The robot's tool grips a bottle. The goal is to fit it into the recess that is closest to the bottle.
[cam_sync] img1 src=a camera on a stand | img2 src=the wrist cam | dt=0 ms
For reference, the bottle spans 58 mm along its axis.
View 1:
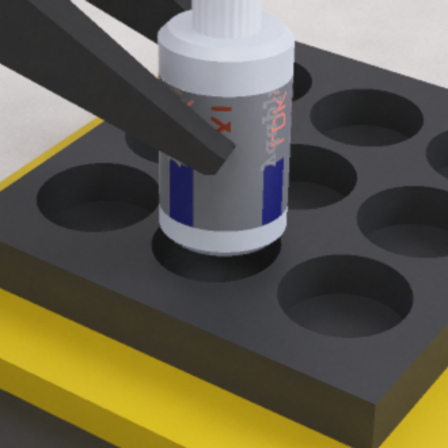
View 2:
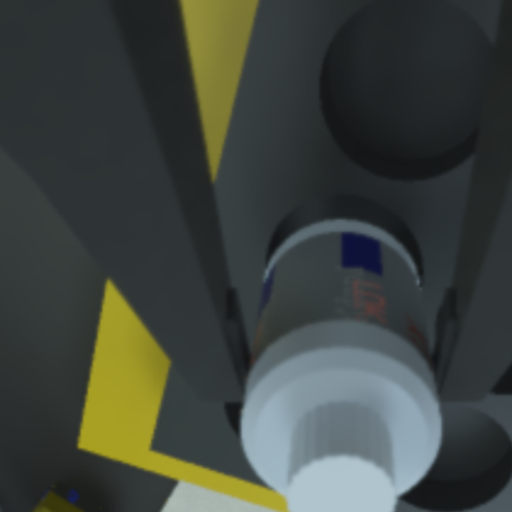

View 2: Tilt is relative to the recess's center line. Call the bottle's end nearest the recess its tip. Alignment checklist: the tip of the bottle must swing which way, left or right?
right
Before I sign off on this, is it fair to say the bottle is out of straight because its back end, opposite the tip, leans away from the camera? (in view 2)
No
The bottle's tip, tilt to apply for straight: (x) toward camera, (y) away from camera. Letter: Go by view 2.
x
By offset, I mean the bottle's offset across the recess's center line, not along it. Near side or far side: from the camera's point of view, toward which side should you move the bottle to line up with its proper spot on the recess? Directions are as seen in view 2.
Near side
